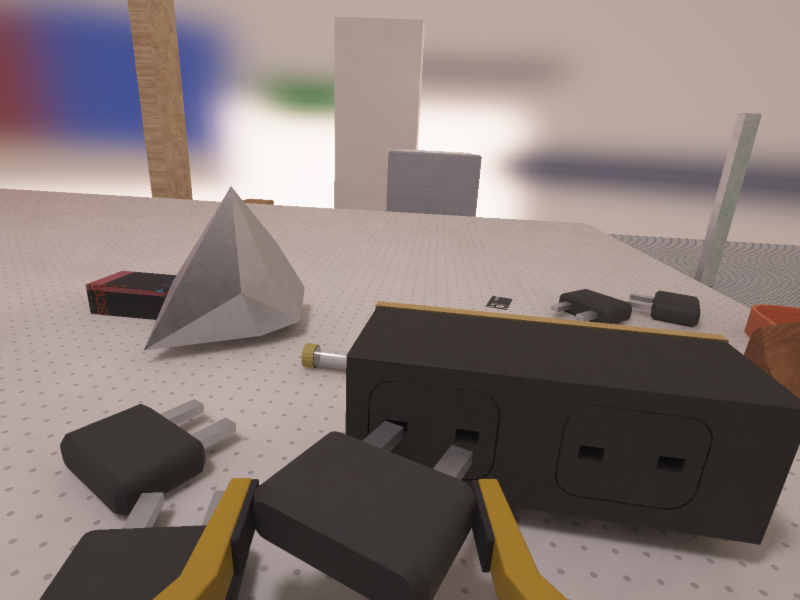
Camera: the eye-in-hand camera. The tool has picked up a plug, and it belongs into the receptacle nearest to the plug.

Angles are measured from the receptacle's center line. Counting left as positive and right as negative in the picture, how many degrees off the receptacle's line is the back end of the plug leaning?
20°

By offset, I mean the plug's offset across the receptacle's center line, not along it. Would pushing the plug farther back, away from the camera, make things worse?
No

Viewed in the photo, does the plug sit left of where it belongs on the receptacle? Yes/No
Yes
